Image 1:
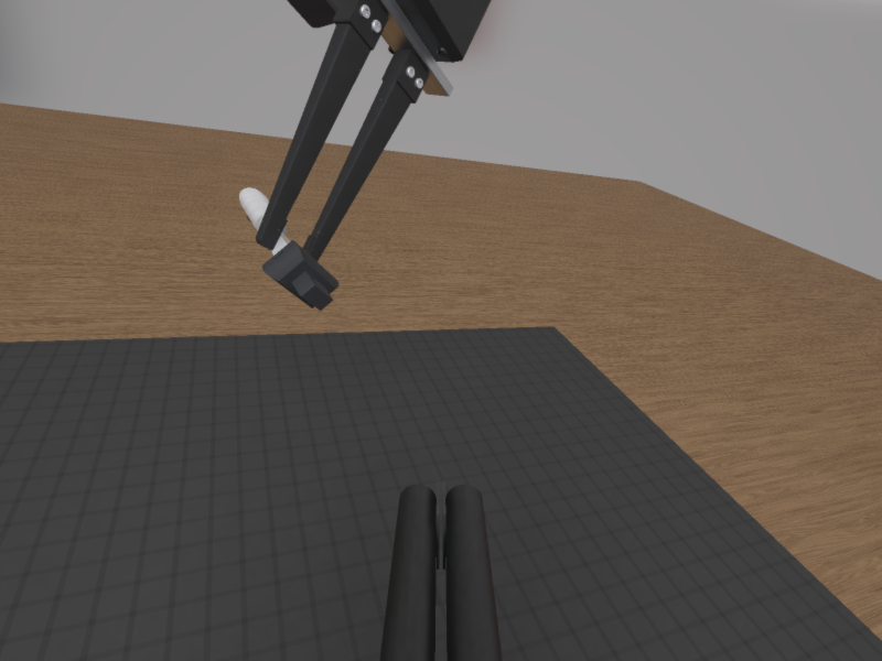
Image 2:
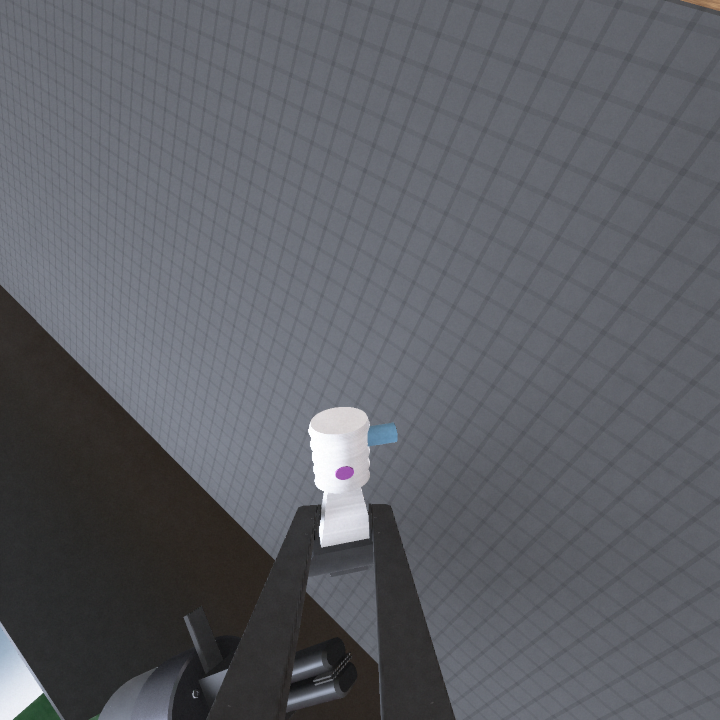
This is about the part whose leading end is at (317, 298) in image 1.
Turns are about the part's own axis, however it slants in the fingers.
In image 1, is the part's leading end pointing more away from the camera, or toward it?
Toward
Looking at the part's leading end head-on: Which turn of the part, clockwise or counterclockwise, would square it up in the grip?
Counterclockwise
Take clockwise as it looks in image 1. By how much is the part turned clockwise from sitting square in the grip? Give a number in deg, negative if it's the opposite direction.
11
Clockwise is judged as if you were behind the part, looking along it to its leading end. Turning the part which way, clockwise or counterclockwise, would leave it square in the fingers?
Clockwise
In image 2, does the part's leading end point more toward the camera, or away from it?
Away
